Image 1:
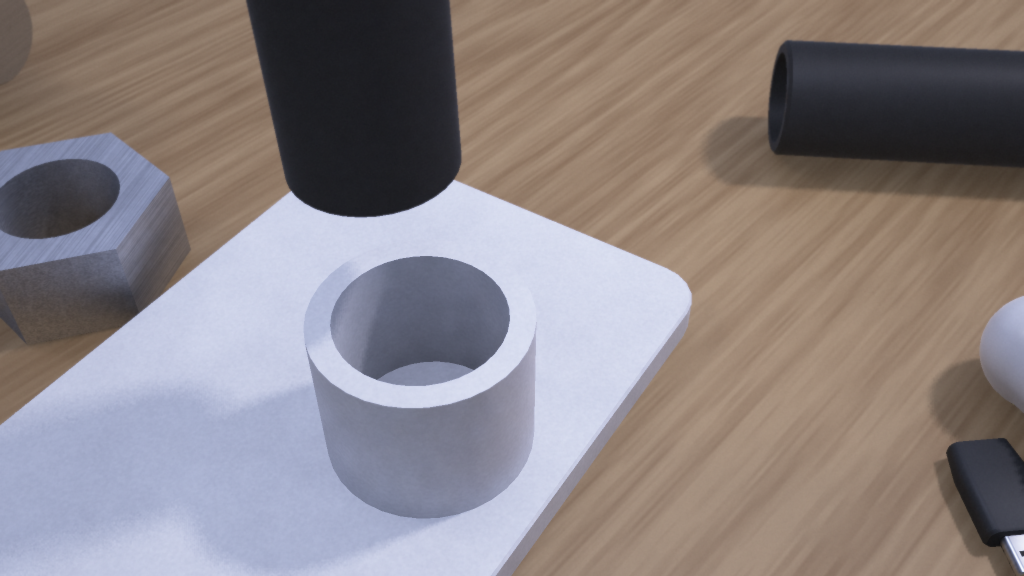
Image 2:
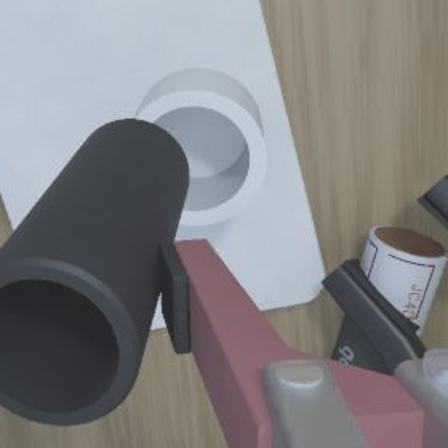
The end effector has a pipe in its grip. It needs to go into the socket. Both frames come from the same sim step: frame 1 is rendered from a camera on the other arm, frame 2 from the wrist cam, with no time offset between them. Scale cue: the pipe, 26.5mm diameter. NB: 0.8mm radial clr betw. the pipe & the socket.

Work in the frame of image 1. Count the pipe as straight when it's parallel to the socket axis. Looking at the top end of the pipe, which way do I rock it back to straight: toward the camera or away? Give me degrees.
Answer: Toward the camera, 2.1°

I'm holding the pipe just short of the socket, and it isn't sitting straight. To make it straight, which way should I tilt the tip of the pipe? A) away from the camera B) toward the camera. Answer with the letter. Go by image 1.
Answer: A

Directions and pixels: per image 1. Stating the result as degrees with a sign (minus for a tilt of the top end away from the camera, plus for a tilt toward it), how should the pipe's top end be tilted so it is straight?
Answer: +2.1°

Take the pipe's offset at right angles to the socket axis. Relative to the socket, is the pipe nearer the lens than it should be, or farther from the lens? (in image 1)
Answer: Farther

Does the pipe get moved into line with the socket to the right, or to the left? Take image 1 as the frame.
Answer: right

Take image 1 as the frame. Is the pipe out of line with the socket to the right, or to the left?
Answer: left

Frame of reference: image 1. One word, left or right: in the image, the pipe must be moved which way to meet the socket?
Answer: right
